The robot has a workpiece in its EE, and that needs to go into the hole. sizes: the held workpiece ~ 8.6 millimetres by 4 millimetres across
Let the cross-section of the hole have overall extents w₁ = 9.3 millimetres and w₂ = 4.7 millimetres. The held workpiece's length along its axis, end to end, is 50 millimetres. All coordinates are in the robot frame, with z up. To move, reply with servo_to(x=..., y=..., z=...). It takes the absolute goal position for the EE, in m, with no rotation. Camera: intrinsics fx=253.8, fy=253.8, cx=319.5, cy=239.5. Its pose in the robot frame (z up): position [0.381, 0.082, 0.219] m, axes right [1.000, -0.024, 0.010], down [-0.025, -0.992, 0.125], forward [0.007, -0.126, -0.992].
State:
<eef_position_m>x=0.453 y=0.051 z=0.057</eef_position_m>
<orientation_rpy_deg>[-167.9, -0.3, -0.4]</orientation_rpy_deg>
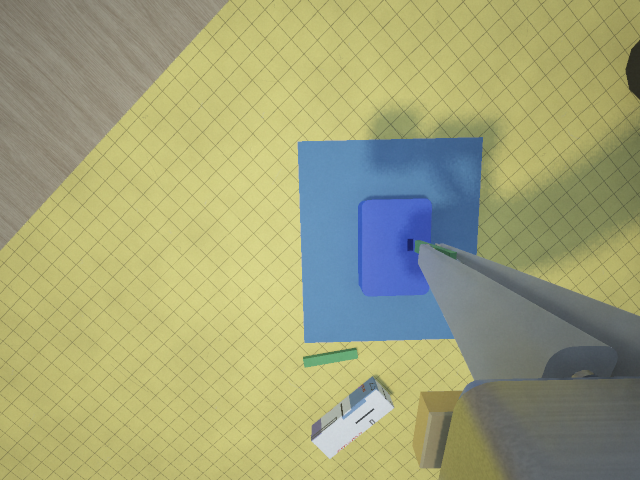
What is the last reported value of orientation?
[-167.9, -0.3, -0.4]
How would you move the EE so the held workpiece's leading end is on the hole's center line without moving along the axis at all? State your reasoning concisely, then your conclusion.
Now at x=0.453 y=0.051 z=0.057
Move by x=-0.001 y=-0.001 z=0.000
x: 0.453 - 0.001 = 0.452
y: 0.051 - 0.001 = 0.050
z: 0.057 + 0.000 = 0.057
=> servo_to(x=0.452, y=0.050, z=0.057)
